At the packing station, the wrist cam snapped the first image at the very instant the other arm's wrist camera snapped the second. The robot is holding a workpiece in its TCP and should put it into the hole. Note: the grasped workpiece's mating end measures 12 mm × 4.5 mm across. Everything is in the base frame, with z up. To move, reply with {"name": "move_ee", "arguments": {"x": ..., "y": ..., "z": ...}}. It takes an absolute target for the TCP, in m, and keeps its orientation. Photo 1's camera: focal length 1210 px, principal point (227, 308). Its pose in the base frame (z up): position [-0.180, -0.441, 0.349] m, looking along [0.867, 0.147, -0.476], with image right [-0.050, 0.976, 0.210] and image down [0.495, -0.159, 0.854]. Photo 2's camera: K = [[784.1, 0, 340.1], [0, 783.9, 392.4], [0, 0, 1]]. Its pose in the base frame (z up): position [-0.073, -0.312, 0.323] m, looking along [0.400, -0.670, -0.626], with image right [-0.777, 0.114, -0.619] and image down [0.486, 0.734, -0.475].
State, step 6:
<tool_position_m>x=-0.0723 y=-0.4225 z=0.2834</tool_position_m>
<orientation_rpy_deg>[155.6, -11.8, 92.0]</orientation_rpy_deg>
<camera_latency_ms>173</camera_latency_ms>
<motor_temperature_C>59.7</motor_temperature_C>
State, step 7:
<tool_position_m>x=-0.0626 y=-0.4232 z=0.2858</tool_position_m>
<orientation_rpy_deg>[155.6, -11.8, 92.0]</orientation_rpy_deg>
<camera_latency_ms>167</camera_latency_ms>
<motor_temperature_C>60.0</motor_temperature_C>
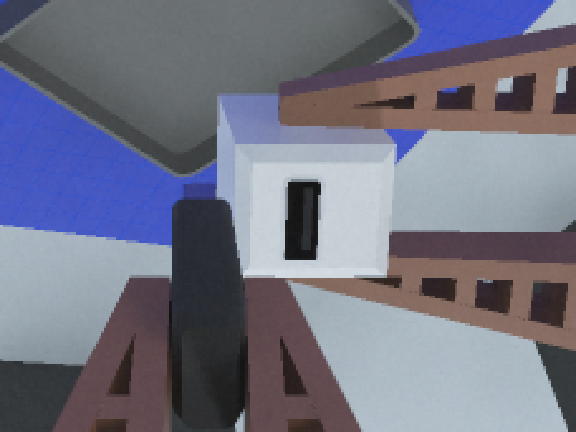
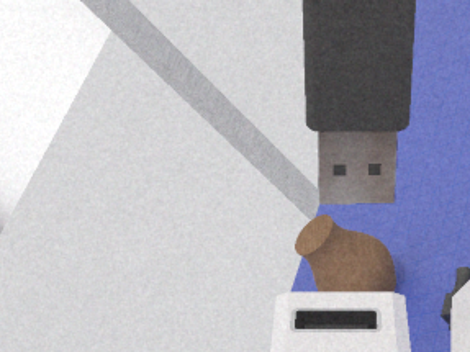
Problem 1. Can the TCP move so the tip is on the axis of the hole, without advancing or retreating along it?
{"name": "move_ee", "arguments": {"x": -0.0599, "y": -0.4077, "z": 0.2904}}
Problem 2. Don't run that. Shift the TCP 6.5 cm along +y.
{"name": "move_ee", "arguments": {"x": -0.0626, "y": -0.3582, "z": 0.2858}}
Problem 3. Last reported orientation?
[155.6, -11.8, 92.0]
